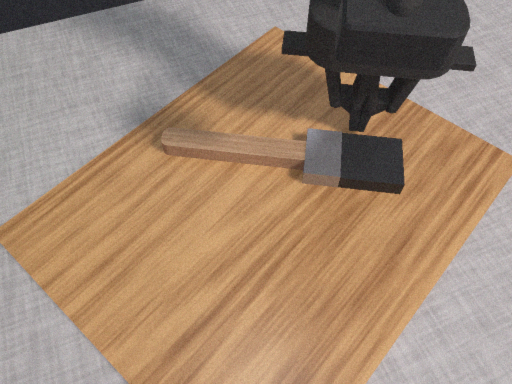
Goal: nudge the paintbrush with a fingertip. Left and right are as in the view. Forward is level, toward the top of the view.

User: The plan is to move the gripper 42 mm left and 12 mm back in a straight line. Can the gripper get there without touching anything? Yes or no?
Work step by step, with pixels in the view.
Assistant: Path of the gripper's tip: (356, 123) to (304, 135)
Height above the table: 6 mm to 6 mm
After 20 mm, a finger hits the paintbrush at (332, 130).
Answer: No
